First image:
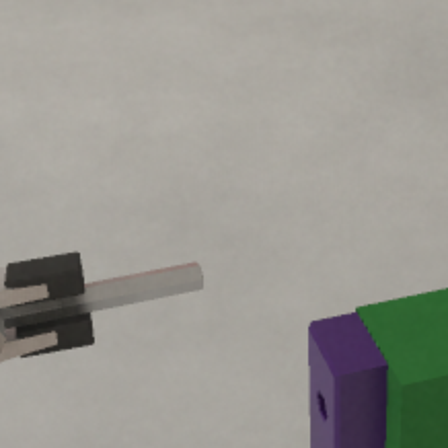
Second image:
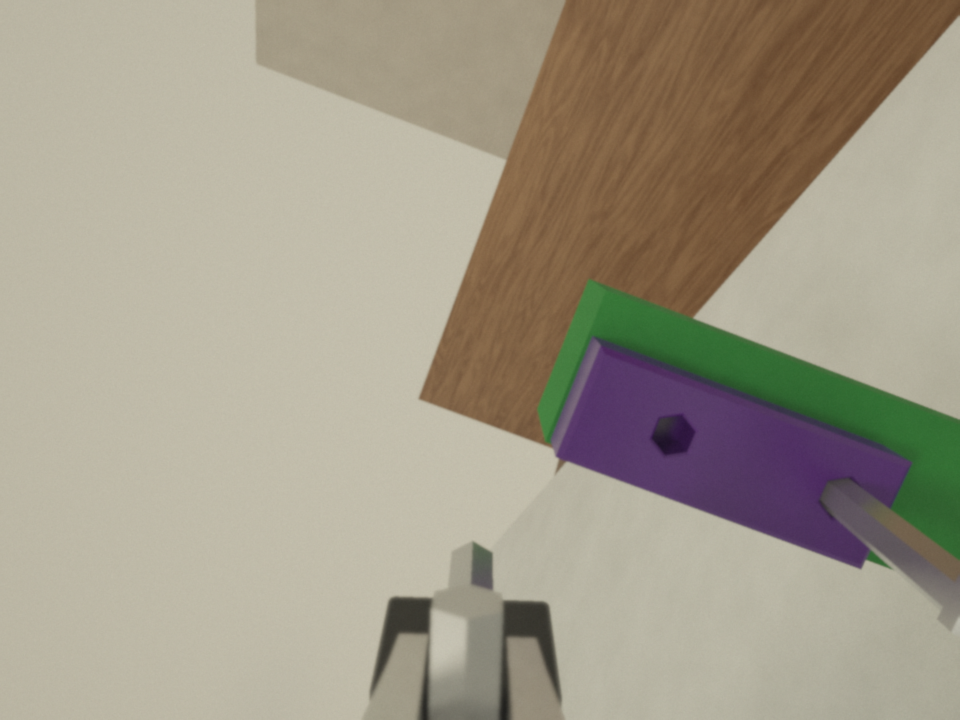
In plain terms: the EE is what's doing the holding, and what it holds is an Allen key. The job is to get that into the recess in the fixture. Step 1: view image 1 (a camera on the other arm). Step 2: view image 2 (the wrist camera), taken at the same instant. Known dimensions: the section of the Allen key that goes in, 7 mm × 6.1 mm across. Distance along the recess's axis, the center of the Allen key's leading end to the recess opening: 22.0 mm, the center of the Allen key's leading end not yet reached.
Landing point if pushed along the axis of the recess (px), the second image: (474, 511)
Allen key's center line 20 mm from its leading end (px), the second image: (469, 625)
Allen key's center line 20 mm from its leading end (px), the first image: (118, 291)
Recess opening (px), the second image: (674, 435)
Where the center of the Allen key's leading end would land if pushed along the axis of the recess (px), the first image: (288, 257)
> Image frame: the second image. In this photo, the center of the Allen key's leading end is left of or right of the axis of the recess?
Left
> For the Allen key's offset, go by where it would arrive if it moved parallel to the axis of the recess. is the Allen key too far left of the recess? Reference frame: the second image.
yes
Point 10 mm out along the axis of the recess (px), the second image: (687, 451)
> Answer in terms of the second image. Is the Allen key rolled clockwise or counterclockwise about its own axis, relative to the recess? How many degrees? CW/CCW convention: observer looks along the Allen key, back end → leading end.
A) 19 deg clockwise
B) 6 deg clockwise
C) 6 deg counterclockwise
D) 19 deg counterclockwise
D
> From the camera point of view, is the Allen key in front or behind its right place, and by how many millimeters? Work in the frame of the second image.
Behind, 2.3 mm
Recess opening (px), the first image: (321, 405)
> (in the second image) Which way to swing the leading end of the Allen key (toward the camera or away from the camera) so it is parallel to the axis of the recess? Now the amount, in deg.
0 deg
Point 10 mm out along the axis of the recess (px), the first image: (282, 415)
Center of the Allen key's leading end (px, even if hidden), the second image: (471, 561)
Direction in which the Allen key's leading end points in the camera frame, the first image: [0.96, -0.19, 0.23]
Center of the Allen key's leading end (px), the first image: (201, 275)
